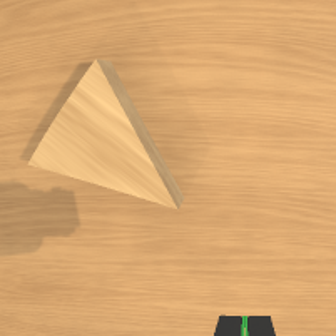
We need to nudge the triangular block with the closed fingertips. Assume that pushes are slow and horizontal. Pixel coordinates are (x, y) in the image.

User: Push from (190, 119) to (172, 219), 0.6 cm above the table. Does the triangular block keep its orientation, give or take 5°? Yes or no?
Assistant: No
